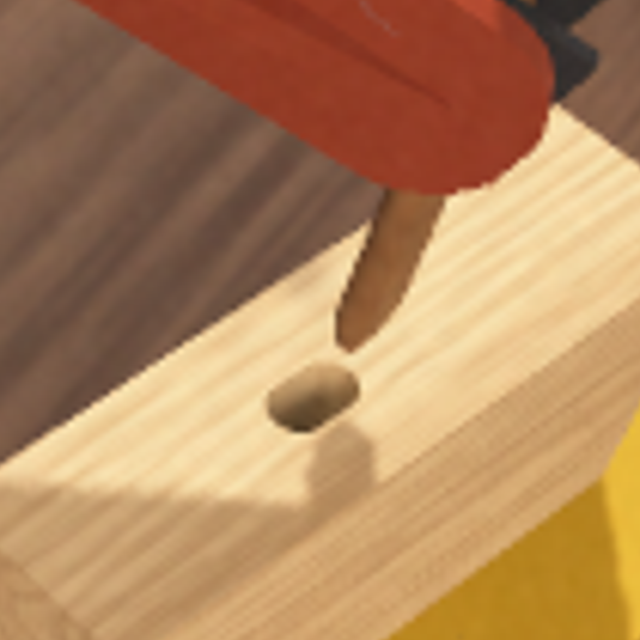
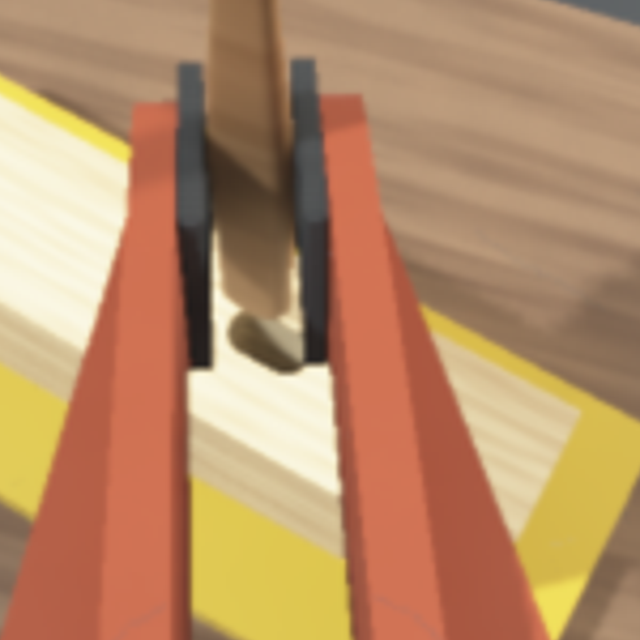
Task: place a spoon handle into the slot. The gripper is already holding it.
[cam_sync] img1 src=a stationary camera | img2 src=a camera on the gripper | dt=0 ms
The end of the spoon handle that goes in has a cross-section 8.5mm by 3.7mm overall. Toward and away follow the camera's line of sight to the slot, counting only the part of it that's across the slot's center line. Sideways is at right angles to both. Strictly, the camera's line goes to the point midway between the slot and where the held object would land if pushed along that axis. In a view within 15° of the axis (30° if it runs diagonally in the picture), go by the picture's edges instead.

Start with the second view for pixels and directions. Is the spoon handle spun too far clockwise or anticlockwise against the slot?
anticlockwise
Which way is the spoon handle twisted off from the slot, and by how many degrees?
Counterclockwise, 5.7°
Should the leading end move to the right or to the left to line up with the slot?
Right
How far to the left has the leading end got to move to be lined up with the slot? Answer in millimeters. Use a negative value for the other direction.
-1.8
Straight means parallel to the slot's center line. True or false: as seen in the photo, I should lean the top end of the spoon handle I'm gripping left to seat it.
False
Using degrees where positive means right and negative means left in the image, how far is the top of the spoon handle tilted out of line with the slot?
-2.5°
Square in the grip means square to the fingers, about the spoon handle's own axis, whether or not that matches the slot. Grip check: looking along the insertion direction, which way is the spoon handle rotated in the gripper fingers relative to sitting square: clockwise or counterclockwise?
Clockwise
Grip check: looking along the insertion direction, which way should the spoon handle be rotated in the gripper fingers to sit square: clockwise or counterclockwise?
Counterclockwise
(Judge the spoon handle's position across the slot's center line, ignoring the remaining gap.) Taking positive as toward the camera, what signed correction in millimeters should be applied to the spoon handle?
+1.7 mm
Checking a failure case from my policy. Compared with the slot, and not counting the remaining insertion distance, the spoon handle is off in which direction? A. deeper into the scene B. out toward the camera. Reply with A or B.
A
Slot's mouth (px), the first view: (313, 396)
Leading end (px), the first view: (356, 336)
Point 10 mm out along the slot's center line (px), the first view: (338, 329)
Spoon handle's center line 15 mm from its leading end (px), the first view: (403, 225)
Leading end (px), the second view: (256, 306)
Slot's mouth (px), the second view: (268, 342)
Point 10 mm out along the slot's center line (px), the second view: (271, 317)
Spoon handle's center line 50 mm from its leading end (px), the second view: (248, 108)
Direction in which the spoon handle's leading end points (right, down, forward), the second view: [0.00, 0.40, 0.91]
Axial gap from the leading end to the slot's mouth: 8.1 mm
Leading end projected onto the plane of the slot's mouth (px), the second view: (255, 327)
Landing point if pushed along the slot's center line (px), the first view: (335, 390)
